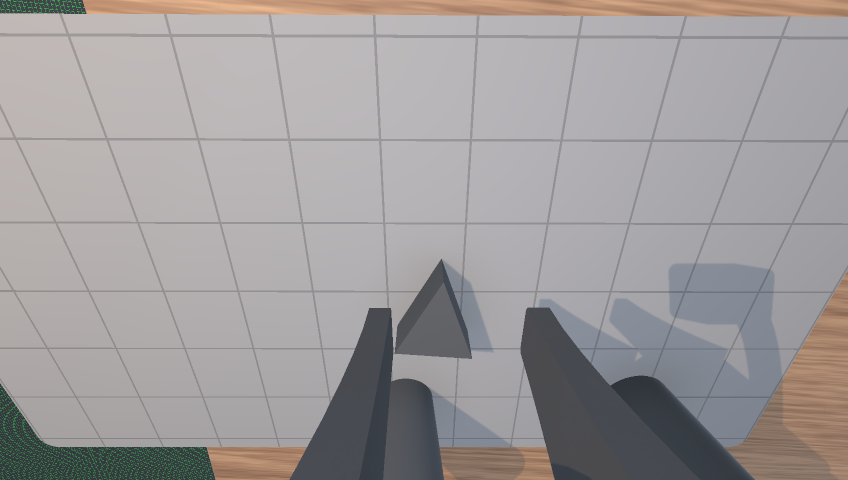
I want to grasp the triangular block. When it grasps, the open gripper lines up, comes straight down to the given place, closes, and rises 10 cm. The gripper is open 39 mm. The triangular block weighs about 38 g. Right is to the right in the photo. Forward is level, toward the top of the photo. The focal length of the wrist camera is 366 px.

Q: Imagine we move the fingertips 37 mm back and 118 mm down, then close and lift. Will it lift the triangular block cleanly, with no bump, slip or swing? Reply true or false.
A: true

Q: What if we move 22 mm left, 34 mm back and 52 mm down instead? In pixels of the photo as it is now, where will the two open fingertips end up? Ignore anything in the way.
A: (356, 314) and (440, 314)

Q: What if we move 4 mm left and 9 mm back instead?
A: (381, 352) and (507, 351)

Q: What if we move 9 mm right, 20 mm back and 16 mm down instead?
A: (422, 342) and (529, 342)

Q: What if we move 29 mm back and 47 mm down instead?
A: (402, 311) and (489, 311)

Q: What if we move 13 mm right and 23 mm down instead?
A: (433, 286) and (543, 286)

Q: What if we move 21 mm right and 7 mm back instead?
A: (461, 346) and (588, 346)

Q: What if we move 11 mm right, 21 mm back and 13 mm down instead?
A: (429, 351) and (538, 351)

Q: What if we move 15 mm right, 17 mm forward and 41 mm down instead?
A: (437, 222) and (540, 221)
